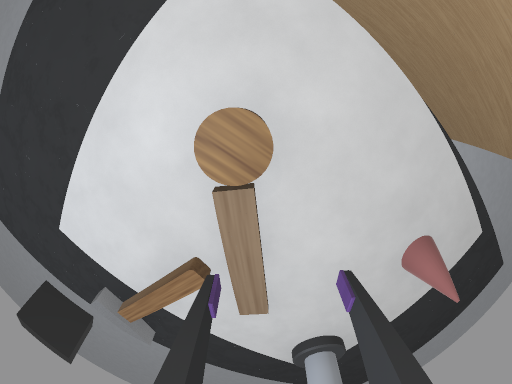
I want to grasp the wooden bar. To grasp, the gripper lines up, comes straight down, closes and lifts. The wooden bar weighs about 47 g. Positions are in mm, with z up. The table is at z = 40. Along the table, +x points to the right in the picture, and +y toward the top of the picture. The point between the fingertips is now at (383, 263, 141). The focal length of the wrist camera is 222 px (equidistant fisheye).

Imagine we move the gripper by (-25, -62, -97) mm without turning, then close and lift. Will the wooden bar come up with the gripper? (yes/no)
yes

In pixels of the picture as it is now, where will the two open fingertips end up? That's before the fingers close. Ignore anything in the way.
(215, 257) and (275, 257)

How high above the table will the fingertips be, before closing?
4 mm
